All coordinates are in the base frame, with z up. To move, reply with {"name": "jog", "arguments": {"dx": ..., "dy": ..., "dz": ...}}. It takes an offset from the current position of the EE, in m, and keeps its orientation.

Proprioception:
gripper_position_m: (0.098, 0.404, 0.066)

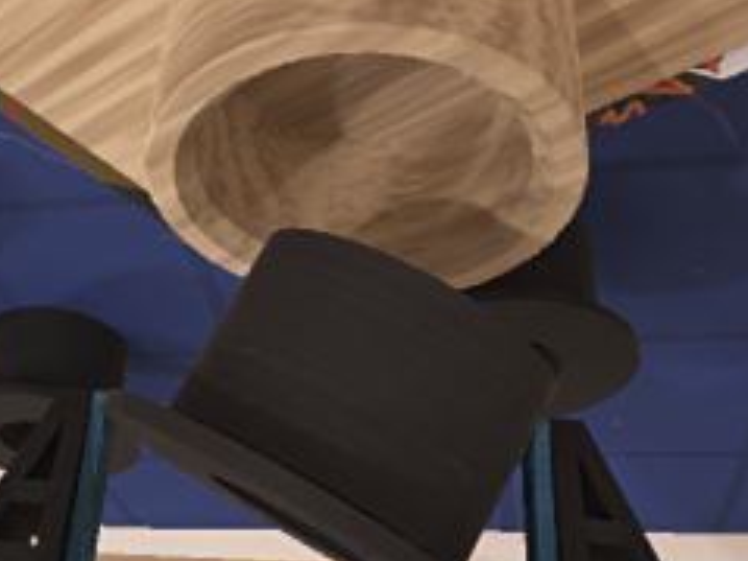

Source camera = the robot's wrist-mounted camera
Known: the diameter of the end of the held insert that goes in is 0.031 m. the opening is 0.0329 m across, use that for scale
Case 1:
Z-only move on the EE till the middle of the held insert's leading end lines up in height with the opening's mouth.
{"name": "jog", "arguments": {"dx": 0.000, "dy": 0.000, "dz": -0.011}}
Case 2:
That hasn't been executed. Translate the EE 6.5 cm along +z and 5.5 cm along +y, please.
{"name": "jog", "arguments": {"dx": 0.000, "dy": 0.055, "dz": 0.065}}
